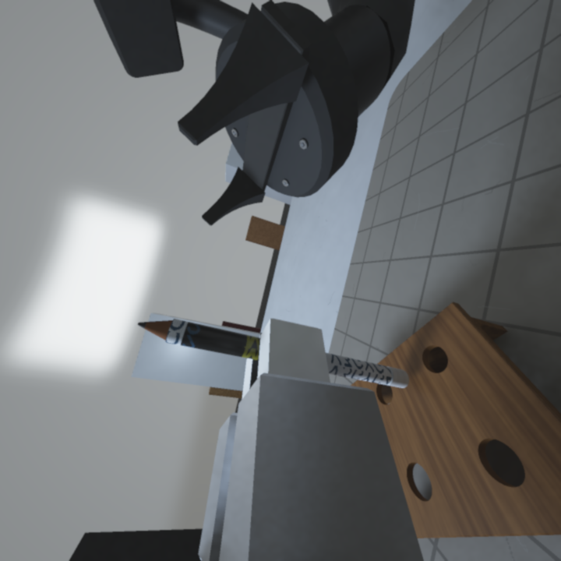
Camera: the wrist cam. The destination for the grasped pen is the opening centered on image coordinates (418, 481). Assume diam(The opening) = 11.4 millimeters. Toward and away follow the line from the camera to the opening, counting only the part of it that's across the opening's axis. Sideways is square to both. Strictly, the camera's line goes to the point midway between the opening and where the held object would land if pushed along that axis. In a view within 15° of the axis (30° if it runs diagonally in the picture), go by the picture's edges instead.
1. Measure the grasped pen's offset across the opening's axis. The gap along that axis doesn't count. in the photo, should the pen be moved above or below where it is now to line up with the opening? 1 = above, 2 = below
2
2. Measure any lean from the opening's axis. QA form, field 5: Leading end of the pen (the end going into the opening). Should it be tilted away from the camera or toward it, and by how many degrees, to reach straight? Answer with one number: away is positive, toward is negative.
-4°
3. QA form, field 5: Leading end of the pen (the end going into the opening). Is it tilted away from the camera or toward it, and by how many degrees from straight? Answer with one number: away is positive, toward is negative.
4°
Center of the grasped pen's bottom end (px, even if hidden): x=403, y=378
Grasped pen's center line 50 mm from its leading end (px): x=308, y=359
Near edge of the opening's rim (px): x=431, y=485
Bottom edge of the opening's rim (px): x=422, y=500
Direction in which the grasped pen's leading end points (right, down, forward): [0.91, 0.29, 0.29]
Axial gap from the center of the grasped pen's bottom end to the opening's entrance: 0.003 m
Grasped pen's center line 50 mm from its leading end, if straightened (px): x=305, y=362
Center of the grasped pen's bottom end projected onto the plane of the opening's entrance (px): x=408, y=379
